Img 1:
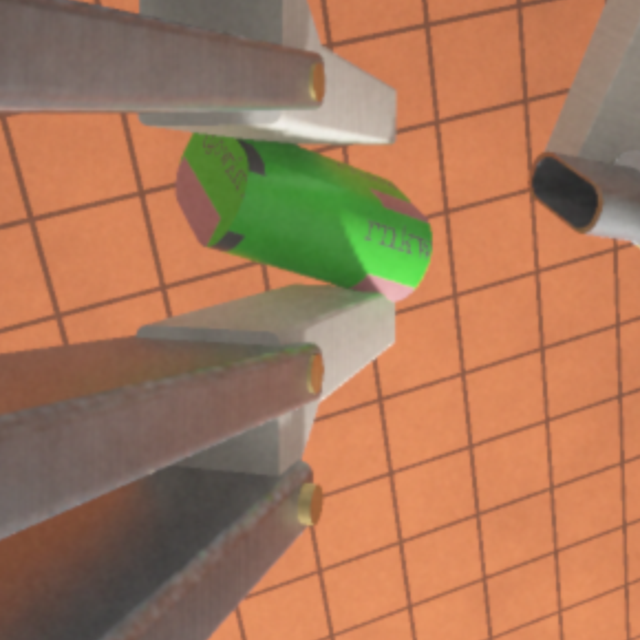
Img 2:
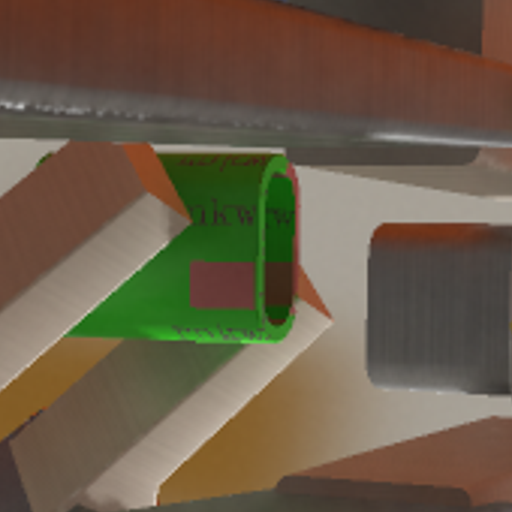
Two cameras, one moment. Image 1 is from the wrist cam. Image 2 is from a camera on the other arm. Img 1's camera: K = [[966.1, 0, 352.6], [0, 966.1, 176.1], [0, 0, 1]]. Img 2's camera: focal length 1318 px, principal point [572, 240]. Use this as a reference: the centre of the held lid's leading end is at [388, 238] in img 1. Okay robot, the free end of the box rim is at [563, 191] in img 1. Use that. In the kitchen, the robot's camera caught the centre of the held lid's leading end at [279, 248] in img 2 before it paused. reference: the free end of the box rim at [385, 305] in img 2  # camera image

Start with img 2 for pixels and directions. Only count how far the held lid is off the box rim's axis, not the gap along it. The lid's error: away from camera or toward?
Away from the camera.
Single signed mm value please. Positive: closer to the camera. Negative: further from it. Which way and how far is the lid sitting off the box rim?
-16
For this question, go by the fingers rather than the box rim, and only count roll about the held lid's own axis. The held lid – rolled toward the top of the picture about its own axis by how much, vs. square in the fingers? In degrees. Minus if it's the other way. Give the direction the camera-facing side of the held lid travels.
-27
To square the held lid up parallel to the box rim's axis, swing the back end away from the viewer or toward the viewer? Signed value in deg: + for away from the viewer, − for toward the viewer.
11
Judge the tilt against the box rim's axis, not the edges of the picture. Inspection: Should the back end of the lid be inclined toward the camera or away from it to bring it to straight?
The back end should be inclined 11° away from the camera.
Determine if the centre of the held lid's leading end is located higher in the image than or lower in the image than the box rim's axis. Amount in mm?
7 mm higher
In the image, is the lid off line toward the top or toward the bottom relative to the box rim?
Toward the top
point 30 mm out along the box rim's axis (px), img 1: [414, 166]
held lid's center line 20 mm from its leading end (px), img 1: [288, 204]
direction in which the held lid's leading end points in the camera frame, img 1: [0.80, 0.30, 0.52]
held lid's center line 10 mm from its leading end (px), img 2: [213, 246]
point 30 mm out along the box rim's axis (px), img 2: [181, 299]
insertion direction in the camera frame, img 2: [0.94, 0.01, -0.35]
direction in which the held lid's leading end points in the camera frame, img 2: [0.98, 0.02, -0.17]
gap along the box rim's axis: 26 mm
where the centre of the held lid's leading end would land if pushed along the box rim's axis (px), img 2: [443, 250]
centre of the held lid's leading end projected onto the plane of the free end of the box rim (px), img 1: [508, 253]
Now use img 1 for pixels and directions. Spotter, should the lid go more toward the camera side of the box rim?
Yes
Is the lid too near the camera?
No
